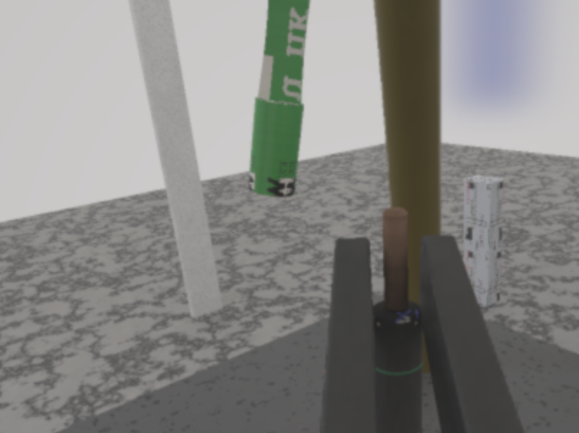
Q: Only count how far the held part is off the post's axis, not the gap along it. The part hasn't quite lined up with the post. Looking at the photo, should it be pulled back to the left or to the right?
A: It should be pulled back to the right.
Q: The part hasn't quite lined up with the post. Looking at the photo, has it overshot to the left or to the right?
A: It has overshot to the left.
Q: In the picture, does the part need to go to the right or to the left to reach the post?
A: It needs to go to the right.
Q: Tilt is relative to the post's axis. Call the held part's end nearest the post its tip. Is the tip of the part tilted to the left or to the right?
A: The tip is tilted to the left.
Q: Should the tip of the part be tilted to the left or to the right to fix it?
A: The tip should be tilted to the right.
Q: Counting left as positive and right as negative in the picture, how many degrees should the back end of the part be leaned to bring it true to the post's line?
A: 10°
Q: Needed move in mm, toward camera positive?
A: 17.4 mm
